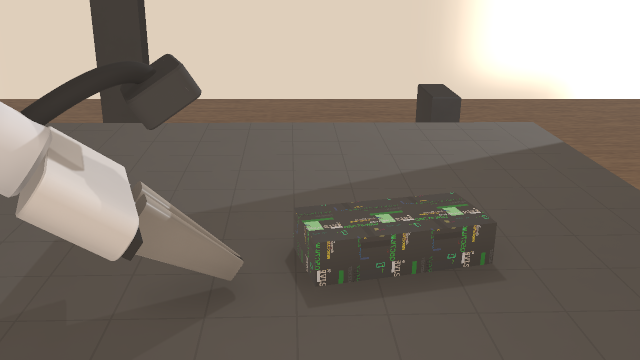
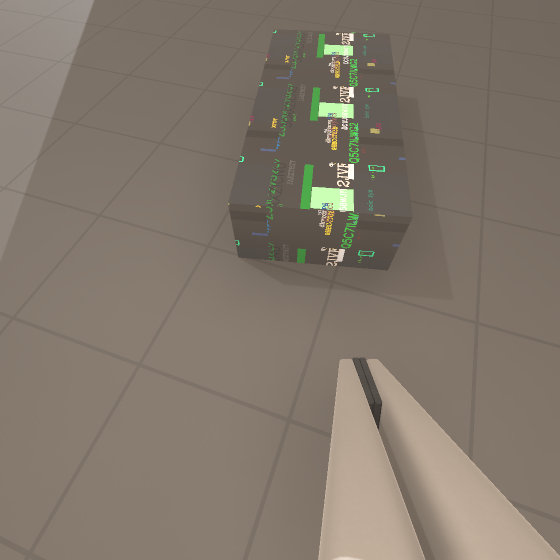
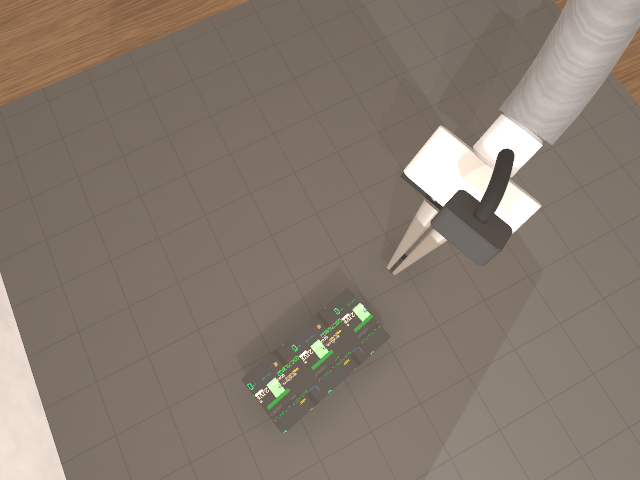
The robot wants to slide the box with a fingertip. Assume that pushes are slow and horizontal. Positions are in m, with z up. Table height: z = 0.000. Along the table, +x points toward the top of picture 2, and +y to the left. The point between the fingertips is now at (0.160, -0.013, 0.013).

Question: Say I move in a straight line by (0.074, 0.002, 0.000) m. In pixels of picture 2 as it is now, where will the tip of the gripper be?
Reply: (333, 211)

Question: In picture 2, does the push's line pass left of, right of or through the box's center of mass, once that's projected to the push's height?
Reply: Through it

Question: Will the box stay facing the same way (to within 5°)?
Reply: Yes

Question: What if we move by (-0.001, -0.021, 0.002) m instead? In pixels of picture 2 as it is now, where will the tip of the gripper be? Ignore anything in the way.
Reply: (422, 379)

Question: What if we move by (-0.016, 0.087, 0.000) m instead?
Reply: (79, 432)

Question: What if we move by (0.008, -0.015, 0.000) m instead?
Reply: (397, 354)

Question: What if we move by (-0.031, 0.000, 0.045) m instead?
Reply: (426, 486)
